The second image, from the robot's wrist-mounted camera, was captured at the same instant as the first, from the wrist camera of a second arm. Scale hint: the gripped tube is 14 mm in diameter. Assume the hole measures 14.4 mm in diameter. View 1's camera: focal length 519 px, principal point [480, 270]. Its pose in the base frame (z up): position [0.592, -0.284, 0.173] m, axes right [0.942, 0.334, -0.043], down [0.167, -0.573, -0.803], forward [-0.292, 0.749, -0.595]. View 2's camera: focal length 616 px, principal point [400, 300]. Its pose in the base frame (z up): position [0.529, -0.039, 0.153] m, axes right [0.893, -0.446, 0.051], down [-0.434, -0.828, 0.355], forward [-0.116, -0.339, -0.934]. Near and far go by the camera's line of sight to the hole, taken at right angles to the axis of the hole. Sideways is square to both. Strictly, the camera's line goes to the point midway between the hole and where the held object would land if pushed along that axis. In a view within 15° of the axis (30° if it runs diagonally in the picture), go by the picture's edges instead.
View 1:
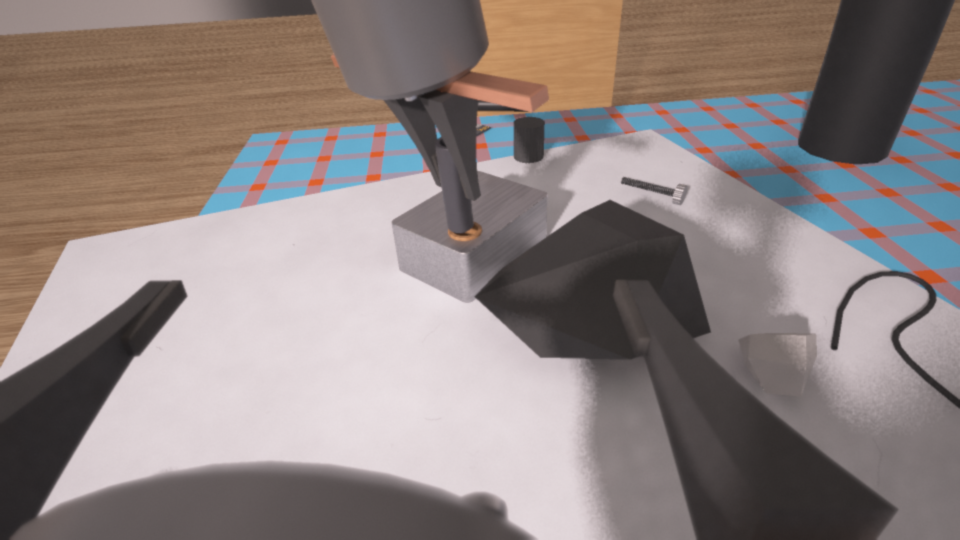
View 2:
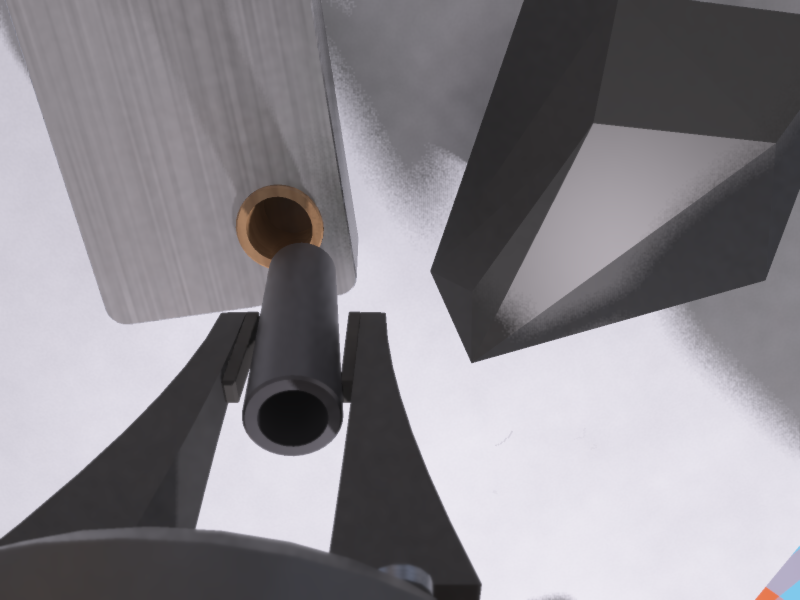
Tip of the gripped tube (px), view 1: [460, 224]
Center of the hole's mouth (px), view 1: [464, 229]
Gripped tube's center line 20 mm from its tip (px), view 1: [456, 193]
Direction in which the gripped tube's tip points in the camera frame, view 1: [0.08, 0.72, 0.69]
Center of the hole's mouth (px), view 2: [279, 229]
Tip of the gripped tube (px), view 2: [302, 273]
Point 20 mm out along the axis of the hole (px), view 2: [265, 255]
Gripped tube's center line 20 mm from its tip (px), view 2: [299, 319]
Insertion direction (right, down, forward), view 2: [-0.05, -0.35, 0.93]
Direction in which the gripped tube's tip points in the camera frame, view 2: [-0.11, -0.45, 0.89]
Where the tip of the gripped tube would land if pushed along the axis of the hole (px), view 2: [306, 261]
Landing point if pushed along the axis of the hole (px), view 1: [461, 238]
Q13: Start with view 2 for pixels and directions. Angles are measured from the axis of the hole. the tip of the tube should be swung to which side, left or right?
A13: right
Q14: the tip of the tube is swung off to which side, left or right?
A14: left
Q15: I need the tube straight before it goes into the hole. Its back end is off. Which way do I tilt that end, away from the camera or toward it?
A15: Toward the camera.
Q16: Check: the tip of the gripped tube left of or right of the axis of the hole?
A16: Right
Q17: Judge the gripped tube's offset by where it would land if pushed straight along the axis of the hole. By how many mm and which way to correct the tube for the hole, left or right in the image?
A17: 8 mm left
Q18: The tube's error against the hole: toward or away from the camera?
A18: Away
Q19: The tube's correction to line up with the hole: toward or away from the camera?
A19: Toward
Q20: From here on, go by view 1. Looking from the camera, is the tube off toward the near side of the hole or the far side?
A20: Near side
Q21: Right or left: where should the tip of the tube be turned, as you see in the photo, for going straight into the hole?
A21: left
